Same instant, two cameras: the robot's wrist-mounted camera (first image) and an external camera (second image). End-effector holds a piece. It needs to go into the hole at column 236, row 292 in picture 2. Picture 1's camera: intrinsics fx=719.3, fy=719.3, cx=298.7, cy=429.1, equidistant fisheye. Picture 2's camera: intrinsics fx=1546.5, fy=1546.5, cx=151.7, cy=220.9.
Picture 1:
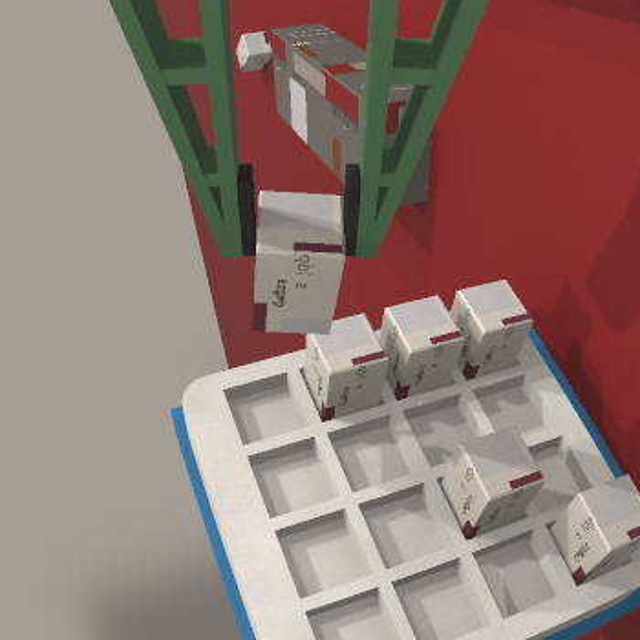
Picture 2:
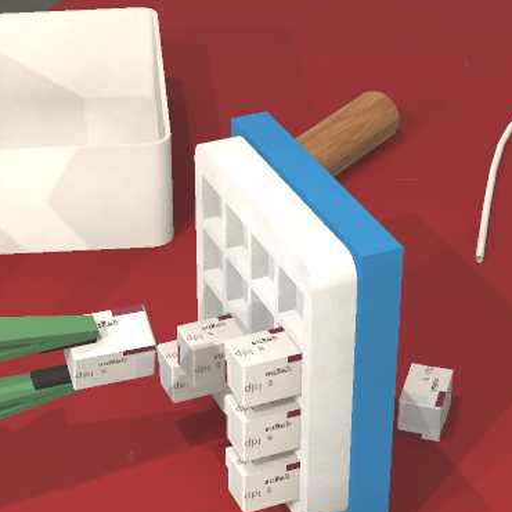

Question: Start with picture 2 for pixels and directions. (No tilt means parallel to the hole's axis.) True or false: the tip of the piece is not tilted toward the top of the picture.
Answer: True
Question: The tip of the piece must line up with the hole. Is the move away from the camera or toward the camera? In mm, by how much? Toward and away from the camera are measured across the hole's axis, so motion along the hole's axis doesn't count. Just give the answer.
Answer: Away, 42 mm
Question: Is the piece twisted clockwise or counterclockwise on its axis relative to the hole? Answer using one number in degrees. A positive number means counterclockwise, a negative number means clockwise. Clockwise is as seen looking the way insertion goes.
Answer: -20
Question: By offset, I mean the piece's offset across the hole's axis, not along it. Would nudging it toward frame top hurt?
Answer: No
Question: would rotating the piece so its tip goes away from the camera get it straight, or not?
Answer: yes
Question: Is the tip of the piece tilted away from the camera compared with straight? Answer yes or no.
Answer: no
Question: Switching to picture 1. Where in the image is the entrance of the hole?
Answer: [405, 524]
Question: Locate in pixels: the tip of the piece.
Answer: [291, 303]
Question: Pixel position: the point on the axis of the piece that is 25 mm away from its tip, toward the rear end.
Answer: [300, 225]
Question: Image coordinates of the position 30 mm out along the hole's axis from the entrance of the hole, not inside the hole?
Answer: [428, 468]
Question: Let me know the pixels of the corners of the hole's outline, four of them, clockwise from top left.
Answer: [357, 504], [424, 482], [454, 545], [385, 569]
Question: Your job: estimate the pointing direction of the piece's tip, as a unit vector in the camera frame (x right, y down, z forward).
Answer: [-0.08, 0.44, 0.89]
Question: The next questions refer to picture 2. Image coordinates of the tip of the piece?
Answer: [149, 339]
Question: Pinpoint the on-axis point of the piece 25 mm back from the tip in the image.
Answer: [72, 354]
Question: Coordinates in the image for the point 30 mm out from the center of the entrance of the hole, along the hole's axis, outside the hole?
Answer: [157, 311]
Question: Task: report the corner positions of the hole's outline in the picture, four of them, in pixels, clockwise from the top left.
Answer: [226, 256], [247, 283], [247, 328], [226, 301]
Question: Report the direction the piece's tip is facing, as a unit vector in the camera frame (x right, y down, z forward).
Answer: [0.97, -0.17, 0.20]
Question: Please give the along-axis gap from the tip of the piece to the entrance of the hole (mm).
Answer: 47 mm
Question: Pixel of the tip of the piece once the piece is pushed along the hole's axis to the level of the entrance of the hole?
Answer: [283, 307]
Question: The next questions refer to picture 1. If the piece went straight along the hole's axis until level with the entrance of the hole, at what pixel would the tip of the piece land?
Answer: [287, 418]
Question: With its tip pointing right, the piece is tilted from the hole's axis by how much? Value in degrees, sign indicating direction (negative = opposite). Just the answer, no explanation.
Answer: -4
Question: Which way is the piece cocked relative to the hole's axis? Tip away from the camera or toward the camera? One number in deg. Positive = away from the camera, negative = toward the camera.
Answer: 4
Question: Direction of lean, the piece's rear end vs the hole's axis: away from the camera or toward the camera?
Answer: Toward
